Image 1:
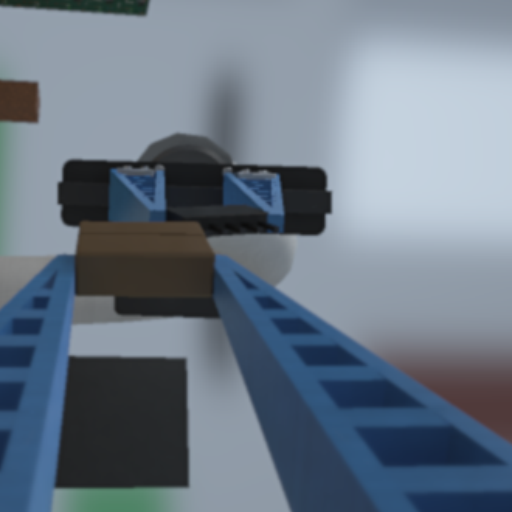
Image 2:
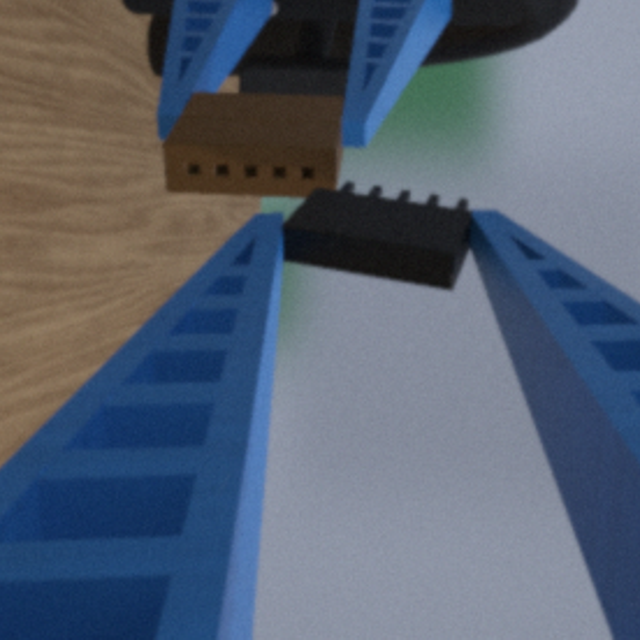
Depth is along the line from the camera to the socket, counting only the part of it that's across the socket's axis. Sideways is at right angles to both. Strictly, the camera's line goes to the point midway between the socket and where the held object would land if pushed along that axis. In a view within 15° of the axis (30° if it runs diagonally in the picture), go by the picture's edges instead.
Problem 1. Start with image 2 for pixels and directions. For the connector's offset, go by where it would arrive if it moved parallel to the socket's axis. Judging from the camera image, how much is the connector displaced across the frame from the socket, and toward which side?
28 mm toward the right

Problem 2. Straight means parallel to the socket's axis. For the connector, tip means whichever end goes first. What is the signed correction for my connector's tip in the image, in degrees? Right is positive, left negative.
-14.8°

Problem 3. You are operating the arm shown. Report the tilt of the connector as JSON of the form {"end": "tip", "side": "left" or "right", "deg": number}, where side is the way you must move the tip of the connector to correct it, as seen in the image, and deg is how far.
{"end": "tip", "side": "left", "deg": 14.8}

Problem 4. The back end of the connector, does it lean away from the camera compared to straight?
No

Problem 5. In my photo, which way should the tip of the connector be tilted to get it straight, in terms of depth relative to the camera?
Toward the camera
